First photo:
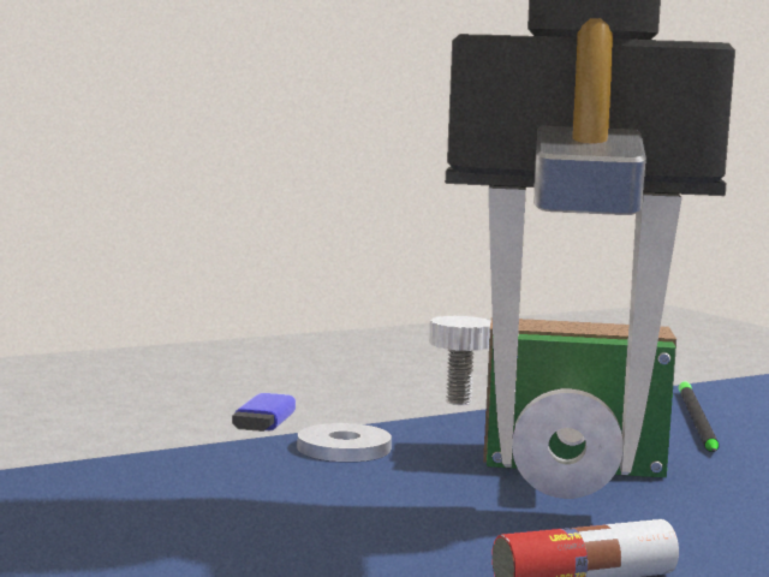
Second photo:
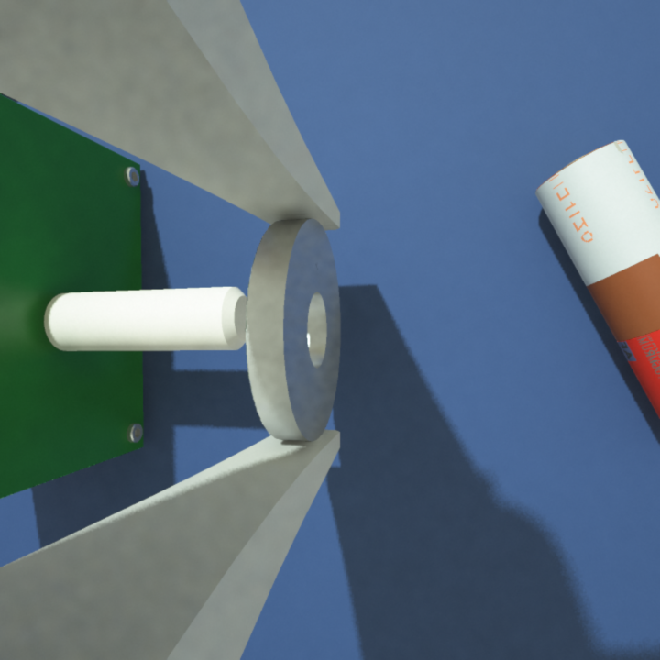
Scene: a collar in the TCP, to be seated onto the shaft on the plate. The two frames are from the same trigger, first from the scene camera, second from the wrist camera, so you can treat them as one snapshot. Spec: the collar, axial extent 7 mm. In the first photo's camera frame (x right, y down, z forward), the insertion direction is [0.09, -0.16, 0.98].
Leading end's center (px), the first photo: [567, 441]
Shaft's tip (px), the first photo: [572, 431]
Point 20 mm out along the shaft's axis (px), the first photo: [574, 443]
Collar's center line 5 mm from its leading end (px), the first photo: [567, 444]
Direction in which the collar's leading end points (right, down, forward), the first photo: [0.11, -0.18, 0.98]
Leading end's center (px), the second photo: [286, 330]
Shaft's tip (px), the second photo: [244, 318]
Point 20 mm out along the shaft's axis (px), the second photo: [330, 316]
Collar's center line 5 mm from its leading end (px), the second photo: [308, 330]
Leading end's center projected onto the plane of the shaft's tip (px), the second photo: [248, 330]
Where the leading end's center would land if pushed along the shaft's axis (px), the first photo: [566, 435]
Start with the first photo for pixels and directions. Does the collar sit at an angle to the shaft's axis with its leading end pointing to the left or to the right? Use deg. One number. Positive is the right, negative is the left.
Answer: 1
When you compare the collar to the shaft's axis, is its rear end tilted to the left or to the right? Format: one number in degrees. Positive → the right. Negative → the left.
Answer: -1
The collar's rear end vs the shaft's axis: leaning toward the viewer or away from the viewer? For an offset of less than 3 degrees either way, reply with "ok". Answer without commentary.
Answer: ok
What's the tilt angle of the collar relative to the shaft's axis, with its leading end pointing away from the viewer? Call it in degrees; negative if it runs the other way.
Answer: -1
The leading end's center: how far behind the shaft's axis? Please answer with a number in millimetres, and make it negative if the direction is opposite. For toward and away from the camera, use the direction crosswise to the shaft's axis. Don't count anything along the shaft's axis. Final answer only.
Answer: 2
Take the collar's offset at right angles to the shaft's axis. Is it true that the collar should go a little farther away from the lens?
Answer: No
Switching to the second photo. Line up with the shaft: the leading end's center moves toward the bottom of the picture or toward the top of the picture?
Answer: Up
